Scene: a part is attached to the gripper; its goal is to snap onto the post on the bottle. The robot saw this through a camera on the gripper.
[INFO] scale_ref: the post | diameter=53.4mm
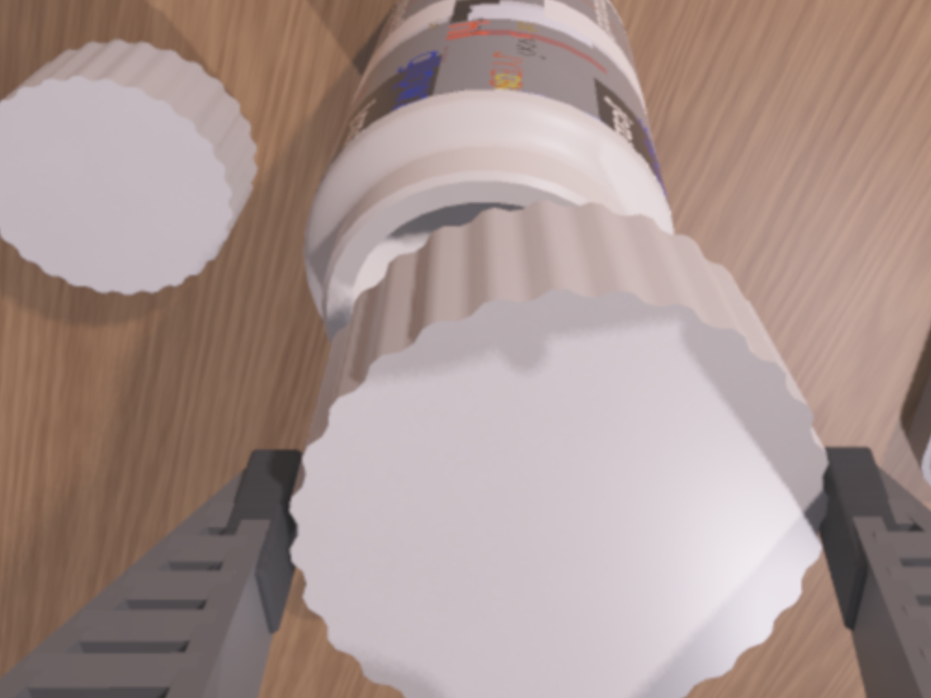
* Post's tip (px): (487, 318)
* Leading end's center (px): (550, 407)
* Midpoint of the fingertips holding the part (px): (562, 476)
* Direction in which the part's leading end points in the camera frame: [-0.10, -0.33, 0.94]
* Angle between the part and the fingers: 11°
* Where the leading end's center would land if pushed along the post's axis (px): (548, 292)
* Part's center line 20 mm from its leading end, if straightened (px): (552, 528)
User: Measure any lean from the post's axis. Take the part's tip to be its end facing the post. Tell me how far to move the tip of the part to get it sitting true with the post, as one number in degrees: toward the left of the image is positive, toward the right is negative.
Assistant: -4°
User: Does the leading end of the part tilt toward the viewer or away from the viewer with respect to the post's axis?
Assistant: Away
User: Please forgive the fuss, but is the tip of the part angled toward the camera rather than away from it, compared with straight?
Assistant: No
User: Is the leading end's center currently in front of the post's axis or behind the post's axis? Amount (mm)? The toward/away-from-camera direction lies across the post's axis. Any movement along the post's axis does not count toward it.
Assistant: In front, 5 mm
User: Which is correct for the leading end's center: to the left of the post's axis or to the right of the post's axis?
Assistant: Right
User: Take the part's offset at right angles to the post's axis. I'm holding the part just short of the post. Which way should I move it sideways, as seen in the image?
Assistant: Left.
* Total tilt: 8°
